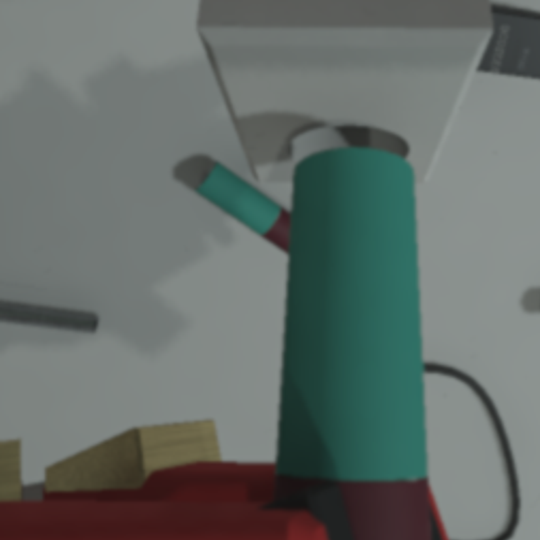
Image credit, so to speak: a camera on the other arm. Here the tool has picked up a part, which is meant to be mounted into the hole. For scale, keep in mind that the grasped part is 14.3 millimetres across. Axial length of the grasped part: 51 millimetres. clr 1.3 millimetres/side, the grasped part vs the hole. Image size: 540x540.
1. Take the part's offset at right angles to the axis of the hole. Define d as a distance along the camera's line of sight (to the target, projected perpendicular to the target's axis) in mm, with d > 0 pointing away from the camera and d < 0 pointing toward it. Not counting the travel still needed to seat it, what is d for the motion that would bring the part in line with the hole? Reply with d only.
9
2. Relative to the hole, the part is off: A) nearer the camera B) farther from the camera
A
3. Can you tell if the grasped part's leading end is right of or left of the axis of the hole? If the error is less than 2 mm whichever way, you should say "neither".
neither
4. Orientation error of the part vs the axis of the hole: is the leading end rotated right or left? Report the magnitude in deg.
1 degree right
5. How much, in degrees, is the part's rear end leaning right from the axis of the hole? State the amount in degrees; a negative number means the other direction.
-1
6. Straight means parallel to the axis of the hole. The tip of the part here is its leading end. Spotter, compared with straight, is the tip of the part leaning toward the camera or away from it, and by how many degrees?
Away from the camera, 3°
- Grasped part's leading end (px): (353, 171)
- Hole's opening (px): (348, 152)
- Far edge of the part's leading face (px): (353, 193)
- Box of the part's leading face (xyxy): [293, 144, 414, 193]
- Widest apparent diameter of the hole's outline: 122 px
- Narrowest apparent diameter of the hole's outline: 49 px
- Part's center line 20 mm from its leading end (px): (352, 350)
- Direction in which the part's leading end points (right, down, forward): [0.02, -0.89, 0.45]
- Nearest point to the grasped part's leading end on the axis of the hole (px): (348, 196)
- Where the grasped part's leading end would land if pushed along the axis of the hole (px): (353, 122)
